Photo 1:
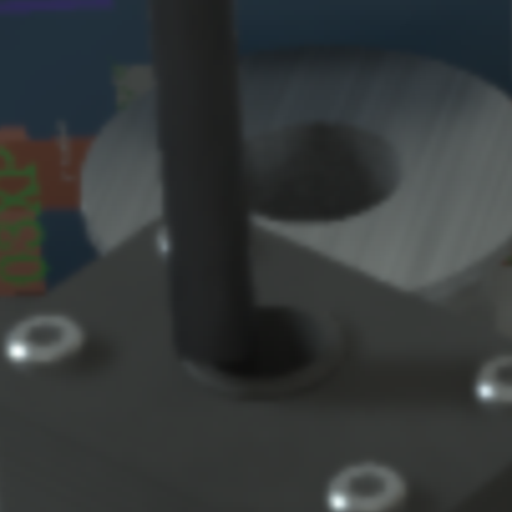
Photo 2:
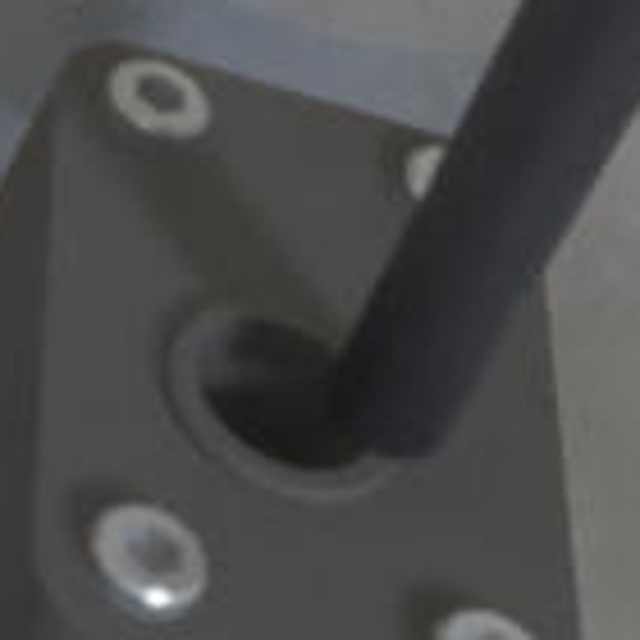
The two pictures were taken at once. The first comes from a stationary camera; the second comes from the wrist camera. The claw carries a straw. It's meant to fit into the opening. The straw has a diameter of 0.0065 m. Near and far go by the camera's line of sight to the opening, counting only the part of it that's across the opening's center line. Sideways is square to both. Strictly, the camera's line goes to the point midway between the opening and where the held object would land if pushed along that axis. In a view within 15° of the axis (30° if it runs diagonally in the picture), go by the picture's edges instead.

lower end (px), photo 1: (216, 345)
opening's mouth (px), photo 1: (263, 341)
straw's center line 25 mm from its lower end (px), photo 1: (194, 53)
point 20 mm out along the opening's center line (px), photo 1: (244, 132)
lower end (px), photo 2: (387, 406)
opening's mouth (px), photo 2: (285, 394)
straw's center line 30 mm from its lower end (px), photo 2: (579, 56)
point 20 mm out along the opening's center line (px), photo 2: (447, 158)
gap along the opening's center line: 2.1 mm
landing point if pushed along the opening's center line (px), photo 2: (371, 429)
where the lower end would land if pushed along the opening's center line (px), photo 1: (218, 367)

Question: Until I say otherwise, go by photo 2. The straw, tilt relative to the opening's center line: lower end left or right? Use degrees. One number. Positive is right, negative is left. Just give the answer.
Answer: 4

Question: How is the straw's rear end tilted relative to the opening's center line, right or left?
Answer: left

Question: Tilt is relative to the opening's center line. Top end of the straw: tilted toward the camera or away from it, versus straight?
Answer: Toward

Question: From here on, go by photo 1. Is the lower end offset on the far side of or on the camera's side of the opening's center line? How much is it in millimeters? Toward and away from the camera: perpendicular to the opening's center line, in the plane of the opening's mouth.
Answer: camera's side, 2.8 mm

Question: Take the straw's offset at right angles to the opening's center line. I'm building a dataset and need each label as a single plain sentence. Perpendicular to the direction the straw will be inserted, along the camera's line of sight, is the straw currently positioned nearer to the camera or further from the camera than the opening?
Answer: It is positioned nearer to the camera.

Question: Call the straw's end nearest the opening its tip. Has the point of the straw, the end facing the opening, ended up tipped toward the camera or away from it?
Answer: Toward the camera

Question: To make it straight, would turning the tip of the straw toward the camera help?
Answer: No
